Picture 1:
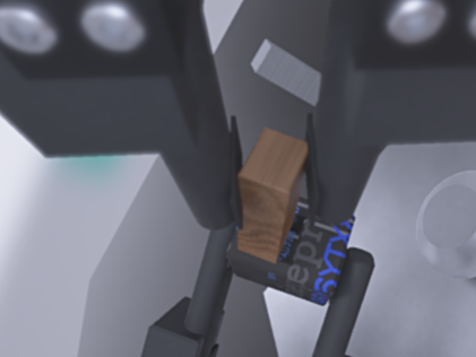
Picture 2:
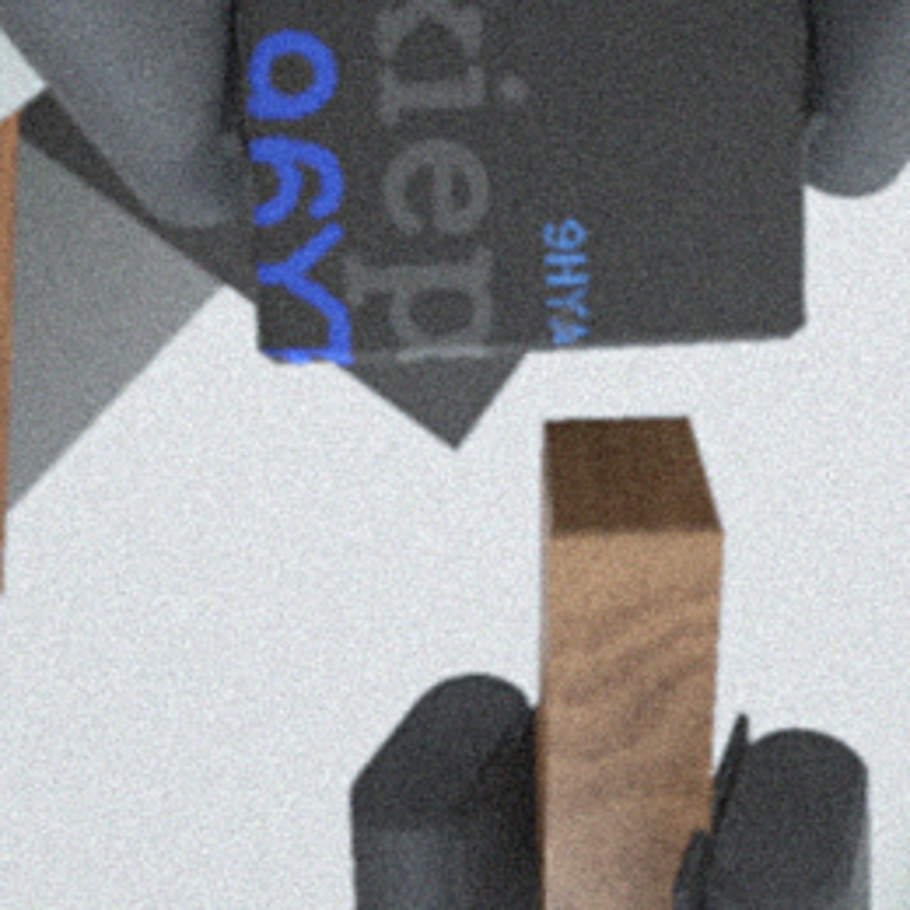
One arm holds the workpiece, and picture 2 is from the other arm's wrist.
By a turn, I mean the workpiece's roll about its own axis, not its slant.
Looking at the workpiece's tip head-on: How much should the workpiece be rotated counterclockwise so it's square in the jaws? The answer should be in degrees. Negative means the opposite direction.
-23.4
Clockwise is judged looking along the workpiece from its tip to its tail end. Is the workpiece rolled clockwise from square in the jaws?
No
